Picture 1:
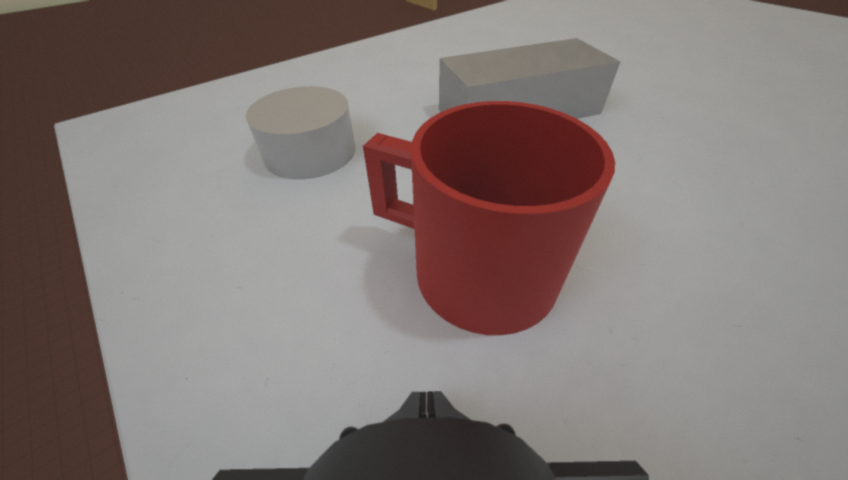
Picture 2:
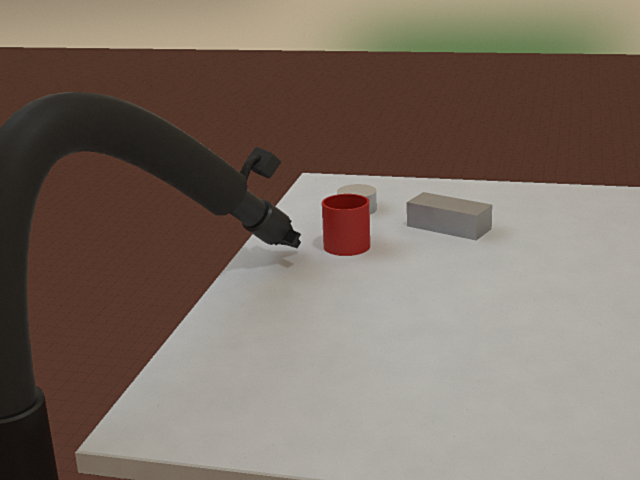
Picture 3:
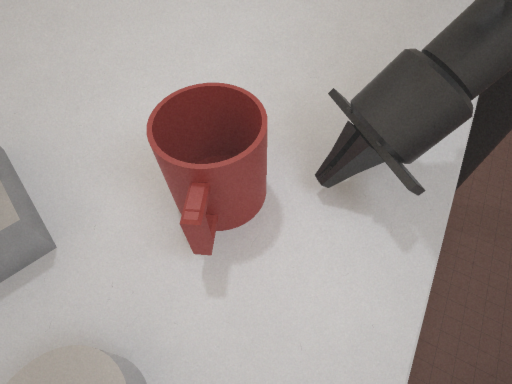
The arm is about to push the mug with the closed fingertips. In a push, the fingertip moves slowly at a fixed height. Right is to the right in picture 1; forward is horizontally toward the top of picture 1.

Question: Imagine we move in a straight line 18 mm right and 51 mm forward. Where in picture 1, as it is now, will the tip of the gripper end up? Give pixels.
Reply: (465, 290)

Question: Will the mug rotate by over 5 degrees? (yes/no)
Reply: no

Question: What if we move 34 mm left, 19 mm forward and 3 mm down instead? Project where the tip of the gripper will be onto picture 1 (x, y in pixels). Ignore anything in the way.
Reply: (343, 360)
